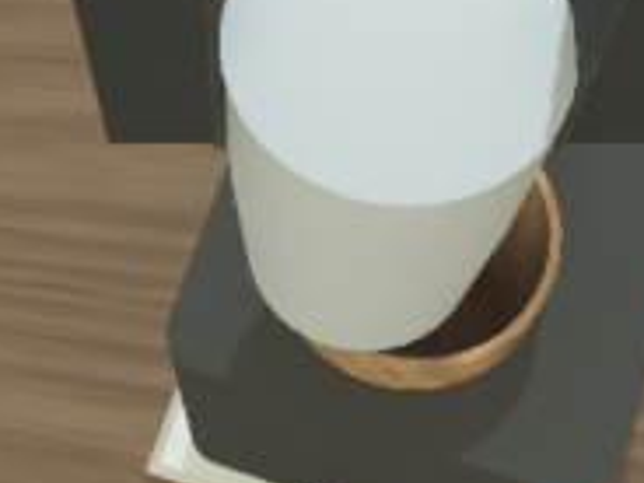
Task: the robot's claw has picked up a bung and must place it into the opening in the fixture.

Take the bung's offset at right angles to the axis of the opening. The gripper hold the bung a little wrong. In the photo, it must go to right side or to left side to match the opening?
Right side
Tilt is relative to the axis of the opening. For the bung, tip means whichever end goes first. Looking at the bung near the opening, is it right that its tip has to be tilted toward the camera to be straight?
No
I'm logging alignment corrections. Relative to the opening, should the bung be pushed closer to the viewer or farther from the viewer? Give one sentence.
It should be pushed farther from the viewer.
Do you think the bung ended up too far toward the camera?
Yes
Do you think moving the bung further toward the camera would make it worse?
Yes
